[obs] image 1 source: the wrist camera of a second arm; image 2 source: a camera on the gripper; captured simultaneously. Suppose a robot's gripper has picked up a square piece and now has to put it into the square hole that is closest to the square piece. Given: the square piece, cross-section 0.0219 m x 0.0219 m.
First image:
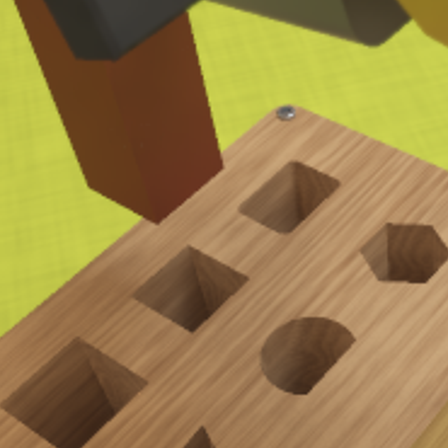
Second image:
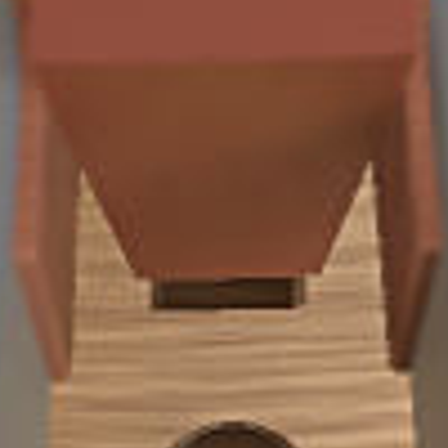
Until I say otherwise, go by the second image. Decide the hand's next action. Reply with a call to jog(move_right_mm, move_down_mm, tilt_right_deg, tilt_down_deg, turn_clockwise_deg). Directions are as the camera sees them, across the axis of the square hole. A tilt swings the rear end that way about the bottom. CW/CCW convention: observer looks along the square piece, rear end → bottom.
jog(0.0, -0.2, 0, 0, 0)
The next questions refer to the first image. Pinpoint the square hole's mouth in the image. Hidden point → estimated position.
[190, 287]
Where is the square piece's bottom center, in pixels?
[156, 178]
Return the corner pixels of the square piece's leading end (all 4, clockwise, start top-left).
[88, 187], [155, 135], [224, 168], [157, 225]
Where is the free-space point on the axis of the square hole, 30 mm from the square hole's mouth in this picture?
[163, 200]
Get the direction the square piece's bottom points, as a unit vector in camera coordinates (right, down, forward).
[0.05, 0.59, 0.80]
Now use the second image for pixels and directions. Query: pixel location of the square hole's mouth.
[227, 235]
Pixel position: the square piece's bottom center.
[226, 191]
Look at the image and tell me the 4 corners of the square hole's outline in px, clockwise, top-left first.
[150, 163], [301, 159], [306, 307], [151, 311]
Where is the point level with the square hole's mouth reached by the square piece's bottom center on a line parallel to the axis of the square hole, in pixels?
[227, 236]
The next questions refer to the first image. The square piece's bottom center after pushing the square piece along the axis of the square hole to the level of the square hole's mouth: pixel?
[190, 287]
